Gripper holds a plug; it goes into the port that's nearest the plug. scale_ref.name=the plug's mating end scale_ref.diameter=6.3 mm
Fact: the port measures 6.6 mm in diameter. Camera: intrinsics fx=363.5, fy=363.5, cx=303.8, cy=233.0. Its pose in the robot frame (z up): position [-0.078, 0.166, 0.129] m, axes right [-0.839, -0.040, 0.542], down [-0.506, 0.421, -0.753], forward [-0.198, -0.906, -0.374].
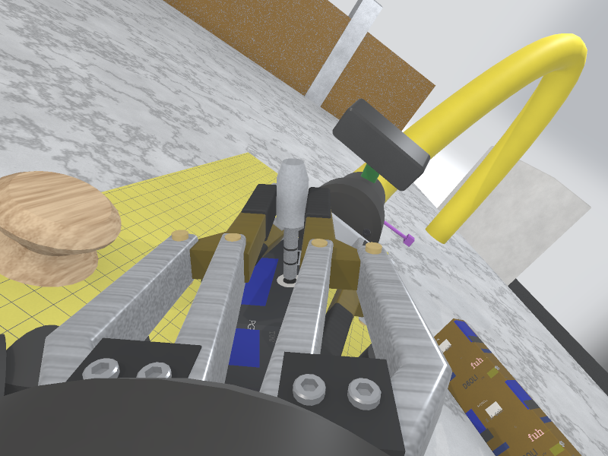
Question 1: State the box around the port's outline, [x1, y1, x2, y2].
[282, 276, 296, 284]
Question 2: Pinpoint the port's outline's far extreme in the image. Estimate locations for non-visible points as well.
[289, 276]
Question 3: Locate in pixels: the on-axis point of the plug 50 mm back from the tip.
[292, 177]
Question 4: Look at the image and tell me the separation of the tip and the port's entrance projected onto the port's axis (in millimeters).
2 mm
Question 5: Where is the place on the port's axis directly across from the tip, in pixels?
[289, 277]
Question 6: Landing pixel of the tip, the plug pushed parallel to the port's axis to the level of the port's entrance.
[289, 280]
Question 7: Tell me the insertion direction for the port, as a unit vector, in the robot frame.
[-0.50, 0.02, -0.86]
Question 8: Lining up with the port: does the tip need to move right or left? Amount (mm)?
0 mm
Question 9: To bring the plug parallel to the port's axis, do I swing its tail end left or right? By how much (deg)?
0°
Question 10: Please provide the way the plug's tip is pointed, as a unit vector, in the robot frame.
[-0.50, -0.08, -0.86]
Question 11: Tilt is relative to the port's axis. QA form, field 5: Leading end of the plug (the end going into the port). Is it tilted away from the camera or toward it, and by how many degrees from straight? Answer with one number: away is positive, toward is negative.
5°
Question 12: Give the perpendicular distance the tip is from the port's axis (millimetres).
0 mm
